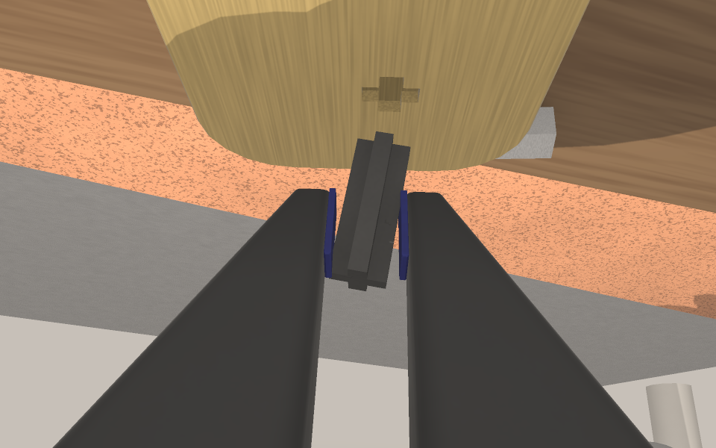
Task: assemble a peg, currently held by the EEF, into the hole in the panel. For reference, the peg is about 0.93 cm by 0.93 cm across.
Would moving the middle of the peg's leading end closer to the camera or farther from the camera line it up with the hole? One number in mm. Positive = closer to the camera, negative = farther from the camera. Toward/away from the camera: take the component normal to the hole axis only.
-1.1
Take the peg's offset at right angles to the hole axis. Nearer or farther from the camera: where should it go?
farther
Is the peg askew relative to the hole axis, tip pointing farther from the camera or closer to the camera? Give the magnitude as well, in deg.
0°
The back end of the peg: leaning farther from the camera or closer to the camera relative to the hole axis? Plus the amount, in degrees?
0°
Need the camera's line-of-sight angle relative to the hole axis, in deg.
54°
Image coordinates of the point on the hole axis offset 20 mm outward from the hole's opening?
(388, 191)
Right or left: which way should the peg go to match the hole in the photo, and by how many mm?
Right, 1.0 mm
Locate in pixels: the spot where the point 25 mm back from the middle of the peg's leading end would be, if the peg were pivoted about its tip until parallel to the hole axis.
(381, 282)
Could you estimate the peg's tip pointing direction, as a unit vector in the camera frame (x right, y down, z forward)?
[0.19, -0.90, 0.40]
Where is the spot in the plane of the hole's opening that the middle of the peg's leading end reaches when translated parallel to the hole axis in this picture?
(384, 91)
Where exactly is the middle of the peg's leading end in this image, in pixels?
(383, 147)
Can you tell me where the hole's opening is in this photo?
(390, 95)
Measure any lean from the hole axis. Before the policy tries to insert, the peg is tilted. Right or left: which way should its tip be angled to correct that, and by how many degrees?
Left, 9 degrees
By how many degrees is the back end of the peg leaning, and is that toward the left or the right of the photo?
9°, toward the left.
